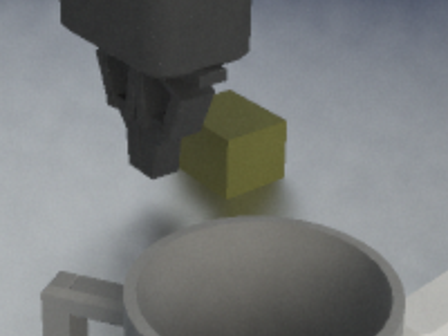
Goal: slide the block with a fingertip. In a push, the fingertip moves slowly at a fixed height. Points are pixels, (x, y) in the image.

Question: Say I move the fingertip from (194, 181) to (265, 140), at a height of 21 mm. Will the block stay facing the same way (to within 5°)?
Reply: No
